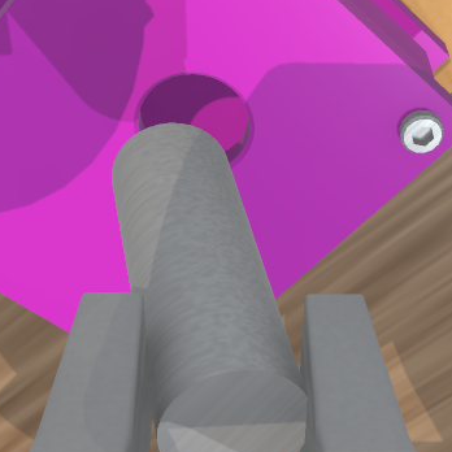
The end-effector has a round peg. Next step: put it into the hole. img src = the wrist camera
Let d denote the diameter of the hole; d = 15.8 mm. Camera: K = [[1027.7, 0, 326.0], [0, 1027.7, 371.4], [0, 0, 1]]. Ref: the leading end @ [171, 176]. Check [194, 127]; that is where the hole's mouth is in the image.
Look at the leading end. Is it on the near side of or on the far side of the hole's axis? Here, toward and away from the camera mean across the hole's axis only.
near side

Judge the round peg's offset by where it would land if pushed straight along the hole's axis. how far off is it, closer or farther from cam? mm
closer, 3.2 mm

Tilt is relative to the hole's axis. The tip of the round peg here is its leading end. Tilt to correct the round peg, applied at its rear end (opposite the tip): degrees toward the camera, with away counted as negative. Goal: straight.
-2°

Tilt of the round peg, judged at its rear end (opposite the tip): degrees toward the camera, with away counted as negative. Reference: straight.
2°

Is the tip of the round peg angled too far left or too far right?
Too far left

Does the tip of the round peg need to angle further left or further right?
Further right

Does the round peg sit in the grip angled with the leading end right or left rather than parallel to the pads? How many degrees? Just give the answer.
10 degrees left
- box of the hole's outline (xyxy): [138, 76, 249, 174]
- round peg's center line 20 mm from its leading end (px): [194, 267]
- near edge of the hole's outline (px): [197, 76]
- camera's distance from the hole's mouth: 15.2 cm
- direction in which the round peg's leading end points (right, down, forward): [-0.24, -0.65, 0.72]

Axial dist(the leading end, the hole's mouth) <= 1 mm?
no
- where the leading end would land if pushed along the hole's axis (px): [176, 105]
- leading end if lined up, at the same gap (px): [191, 199]
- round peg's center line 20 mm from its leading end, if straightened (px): [165, 273]
